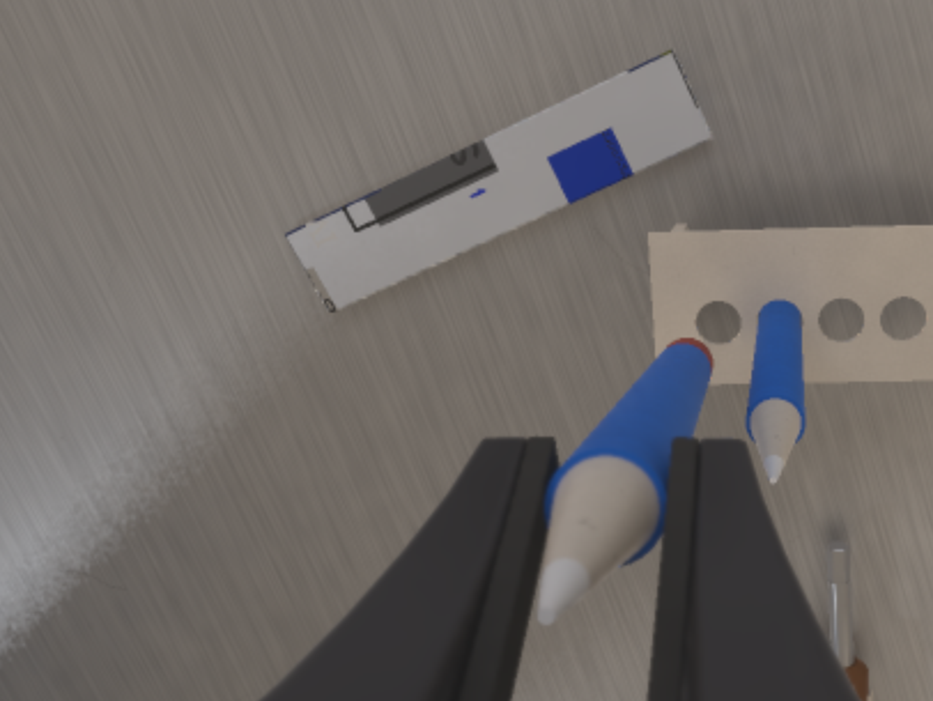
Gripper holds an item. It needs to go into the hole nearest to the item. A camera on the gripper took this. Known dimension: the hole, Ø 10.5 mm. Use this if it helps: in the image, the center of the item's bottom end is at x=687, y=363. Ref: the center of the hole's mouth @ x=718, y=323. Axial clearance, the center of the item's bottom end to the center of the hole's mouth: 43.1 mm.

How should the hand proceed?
Tilt the item's rear end 2 degrees left and 11 degrees down in the image, pivoting on its leading end. Move the item 2.6 mm right and 3.7 mm down in the image. Then slide it straight in.
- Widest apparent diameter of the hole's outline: 46 px
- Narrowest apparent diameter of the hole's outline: 44 px
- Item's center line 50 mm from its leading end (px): x=662, y=407
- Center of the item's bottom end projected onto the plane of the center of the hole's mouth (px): x=707, y=307
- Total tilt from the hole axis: 11 degrees
